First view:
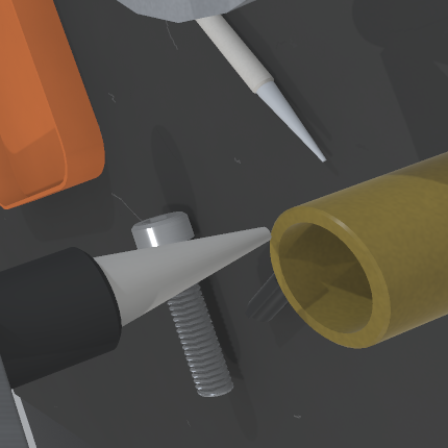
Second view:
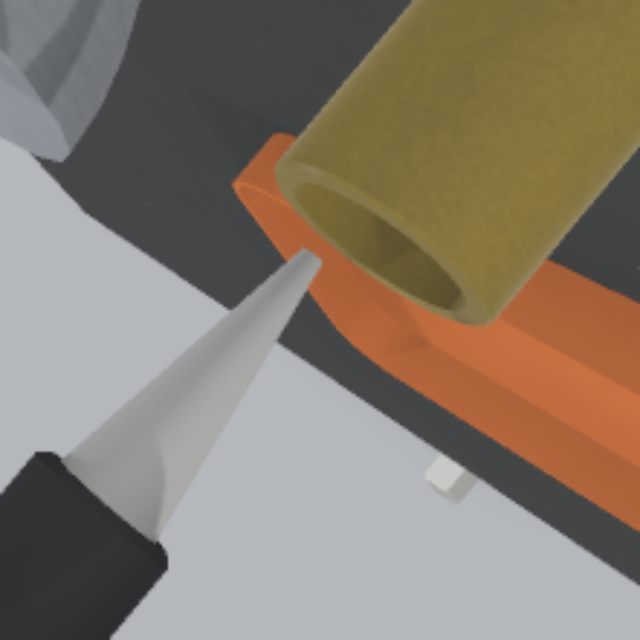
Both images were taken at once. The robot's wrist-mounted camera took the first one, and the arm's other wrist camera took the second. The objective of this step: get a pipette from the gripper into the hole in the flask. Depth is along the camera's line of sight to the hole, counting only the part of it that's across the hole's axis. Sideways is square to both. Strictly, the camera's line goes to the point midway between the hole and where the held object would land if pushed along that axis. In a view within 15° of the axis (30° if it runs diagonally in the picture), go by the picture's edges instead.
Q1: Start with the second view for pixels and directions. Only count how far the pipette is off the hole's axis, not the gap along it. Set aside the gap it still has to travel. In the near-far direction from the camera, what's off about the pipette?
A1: It's too far from the camera.

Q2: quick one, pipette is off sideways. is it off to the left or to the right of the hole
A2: to the left
